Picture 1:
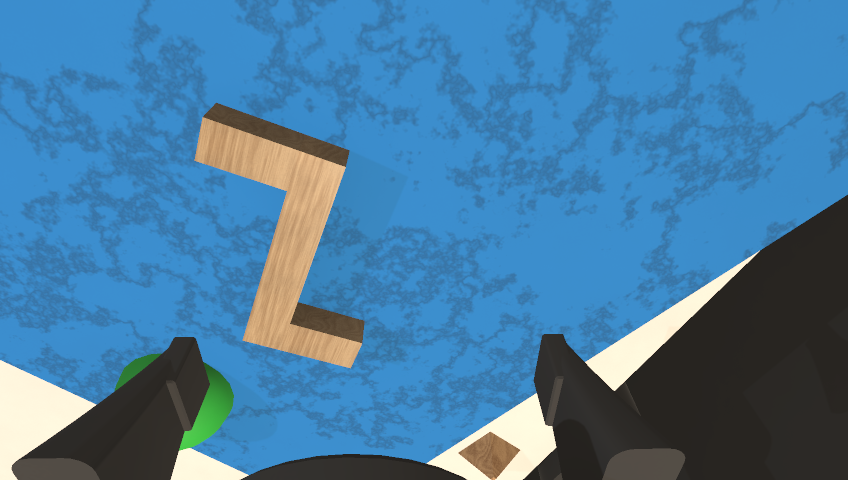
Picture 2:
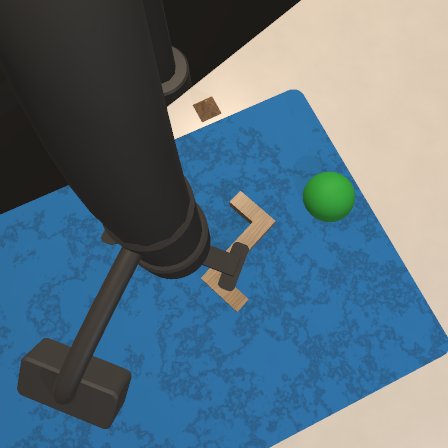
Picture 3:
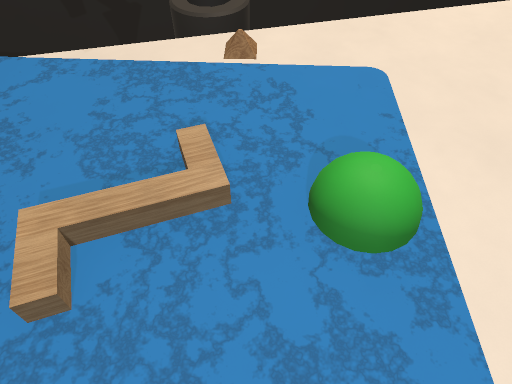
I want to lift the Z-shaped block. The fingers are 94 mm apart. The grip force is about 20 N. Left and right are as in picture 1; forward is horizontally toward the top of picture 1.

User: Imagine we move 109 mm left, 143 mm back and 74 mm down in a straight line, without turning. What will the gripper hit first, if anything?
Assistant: Nothing
